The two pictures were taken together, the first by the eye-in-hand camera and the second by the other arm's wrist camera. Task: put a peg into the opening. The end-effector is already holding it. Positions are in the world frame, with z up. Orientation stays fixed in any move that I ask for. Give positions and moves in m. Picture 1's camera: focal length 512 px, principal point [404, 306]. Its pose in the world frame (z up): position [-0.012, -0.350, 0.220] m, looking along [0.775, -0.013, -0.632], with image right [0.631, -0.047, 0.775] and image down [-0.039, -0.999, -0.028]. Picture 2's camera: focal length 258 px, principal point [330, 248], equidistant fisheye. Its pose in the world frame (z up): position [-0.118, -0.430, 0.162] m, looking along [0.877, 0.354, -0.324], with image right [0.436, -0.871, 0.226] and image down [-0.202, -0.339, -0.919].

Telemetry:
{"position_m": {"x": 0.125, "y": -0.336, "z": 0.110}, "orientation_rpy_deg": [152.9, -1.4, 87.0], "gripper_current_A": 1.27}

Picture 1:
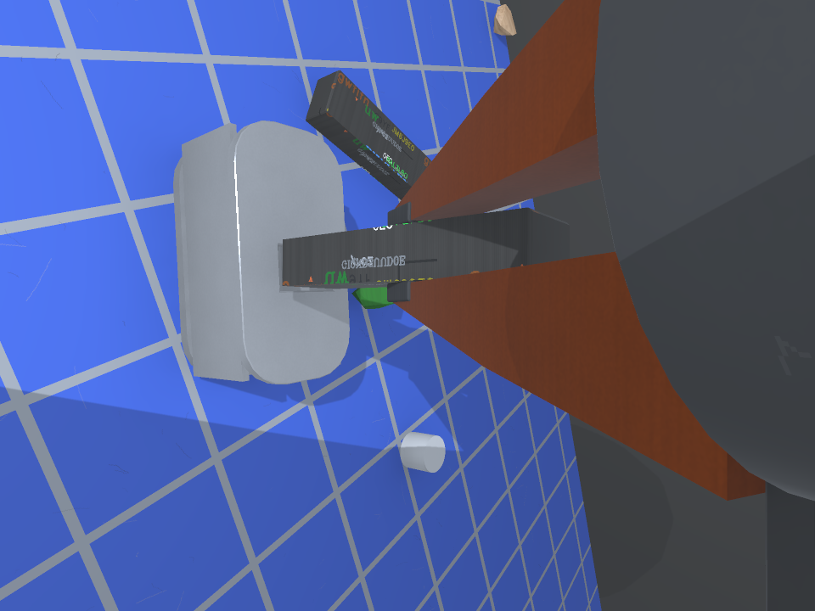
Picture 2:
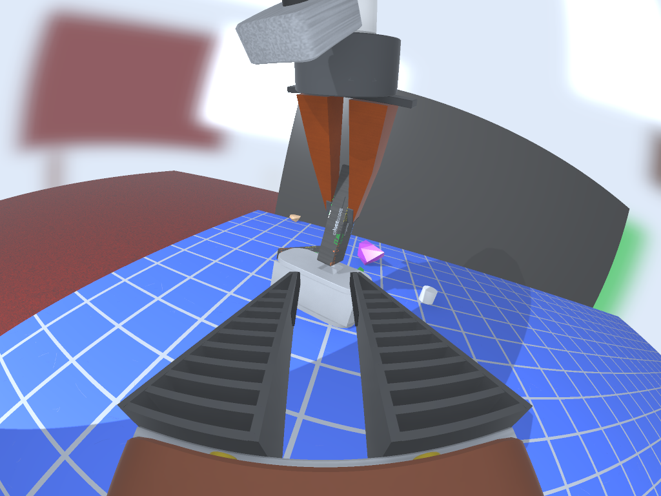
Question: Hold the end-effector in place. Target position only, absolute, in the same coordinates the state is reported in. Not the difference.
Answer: {"x": 0.125, "y": -0.336, "z": 0.110}
